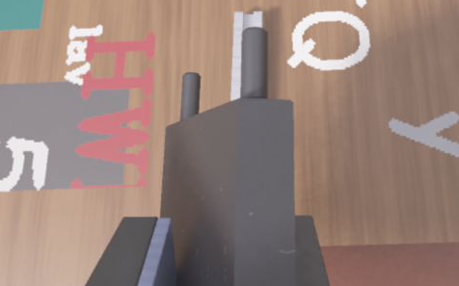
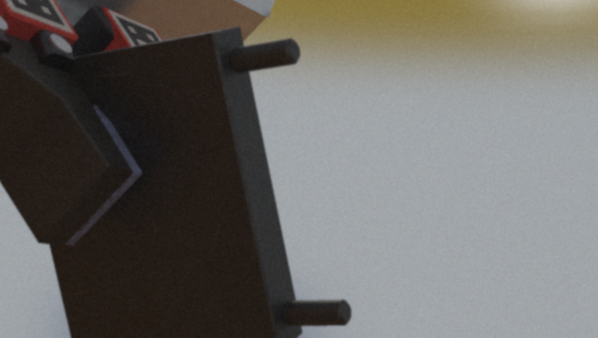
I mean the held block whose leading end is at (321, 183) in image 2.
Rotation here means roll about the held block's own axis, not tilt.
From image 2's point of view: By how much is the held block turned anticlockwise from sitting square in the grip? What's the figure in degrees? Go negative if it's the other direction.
+23
